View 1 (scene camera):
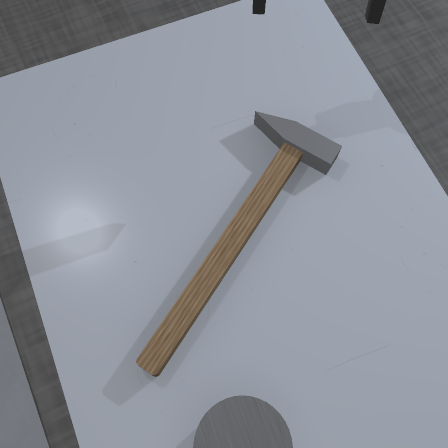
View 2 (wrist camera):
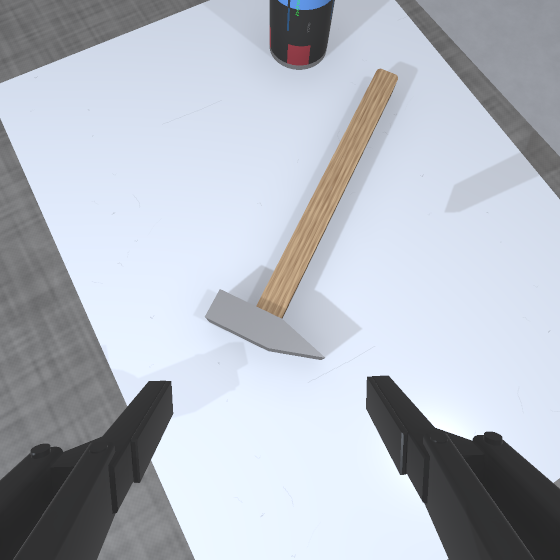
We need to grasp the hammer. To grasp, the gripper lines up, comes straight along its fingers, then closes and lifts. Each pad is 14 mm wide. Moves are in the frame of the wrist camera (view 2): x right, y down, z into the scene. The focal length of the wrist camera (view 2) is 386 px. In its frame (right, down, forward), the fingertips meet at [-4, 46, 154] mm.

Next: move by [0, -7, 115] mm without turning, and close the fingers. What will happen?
It's held firmly, and lifts cleanly.

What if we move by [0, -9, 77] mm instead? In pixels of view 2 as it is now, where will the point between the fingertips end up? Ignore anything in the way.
[273, 340]

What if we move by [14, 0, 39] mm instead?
[300, 371]
